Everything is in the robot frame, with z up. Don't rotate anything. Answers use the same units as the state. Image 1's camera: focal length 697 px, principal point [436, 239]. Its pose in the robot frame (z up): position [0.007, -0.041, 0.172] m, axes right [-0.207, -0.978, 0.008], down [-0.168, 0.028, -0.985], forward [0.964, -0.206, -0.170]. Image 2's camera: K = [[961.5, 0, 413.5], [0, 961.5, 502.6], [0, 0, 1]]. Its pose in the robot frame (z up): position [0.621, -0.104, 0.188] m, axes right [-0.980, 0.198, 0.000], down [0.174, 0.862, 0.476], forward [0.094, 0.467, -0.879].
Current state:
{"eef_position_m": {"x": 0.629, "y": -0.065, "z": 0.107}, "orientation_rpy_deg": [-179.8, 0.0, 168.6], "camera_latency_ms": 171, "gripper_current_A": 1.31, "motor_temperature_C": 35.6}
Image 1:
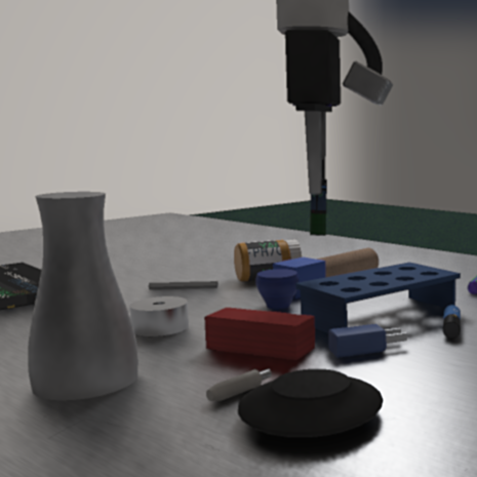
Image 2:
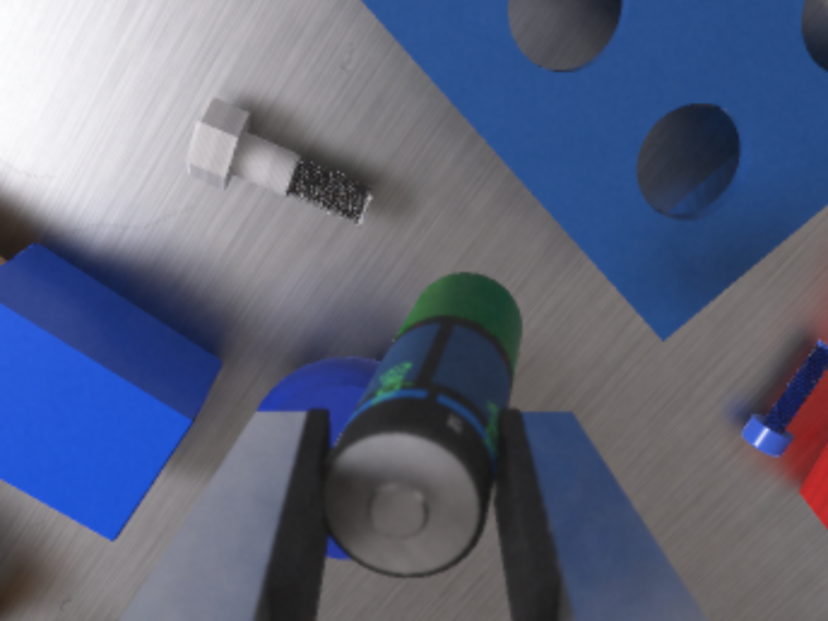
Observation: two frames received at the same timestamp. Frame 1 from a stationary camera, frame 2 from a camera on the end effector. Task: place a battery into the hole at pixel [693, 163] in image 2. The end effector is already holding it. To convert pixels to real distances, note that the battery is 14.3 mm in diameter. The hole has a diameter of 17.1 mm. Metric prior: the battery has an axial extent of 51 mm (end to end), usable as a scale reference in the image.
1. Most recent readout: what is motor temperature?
35.6 C
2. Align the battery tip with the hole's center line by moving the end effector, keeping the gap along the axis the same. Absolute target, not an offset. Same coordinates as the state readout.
{"x": 0.591, "y": -0.072, "z": 0.107}
